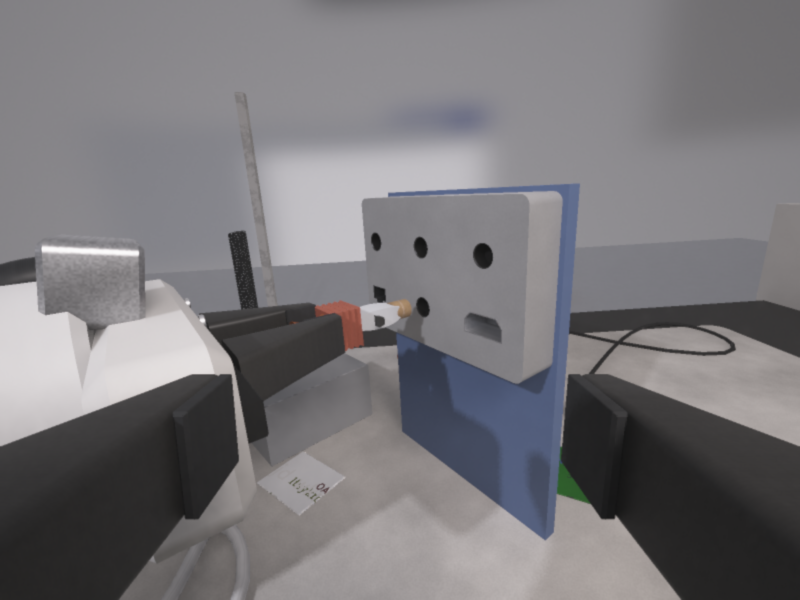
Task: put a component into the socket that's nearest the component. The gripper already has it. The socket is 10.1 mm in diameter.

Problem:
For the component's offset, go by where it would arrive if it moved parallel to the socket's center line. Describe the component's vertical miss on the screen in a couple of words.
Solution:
Too far up

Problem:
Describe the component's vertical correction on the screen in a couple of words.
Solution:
Move it down
